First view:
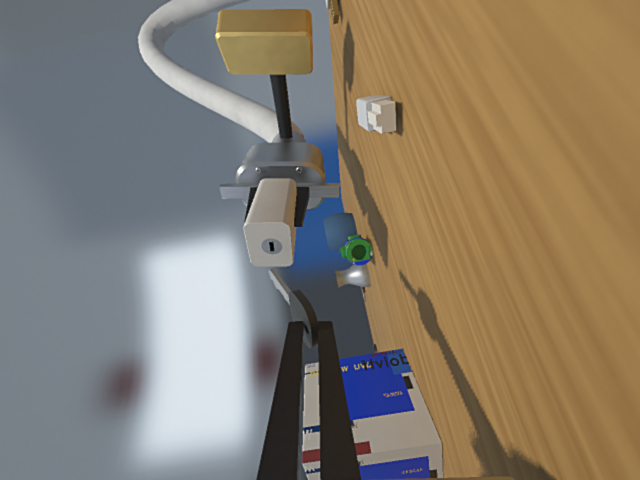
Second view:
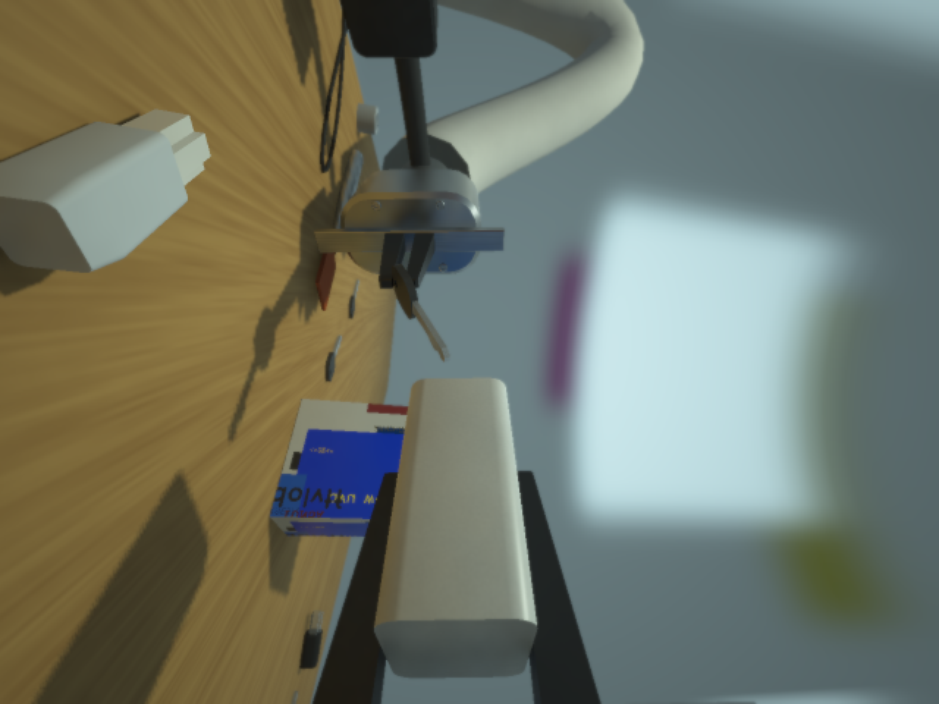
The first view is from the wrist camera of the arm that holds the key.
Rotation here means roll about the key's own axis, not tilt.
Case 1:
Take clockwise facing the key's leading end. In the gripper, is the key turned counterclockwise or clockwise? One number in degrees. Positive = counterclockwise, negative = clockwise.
-3

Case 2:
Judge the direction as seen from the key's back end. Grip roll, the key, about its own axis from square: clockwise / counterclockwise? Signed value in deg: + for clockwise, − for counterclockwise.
-3

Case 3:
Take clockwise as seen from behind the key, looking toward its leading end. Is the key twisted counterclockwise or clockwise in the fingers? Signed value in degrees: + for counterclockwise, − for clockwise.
+3
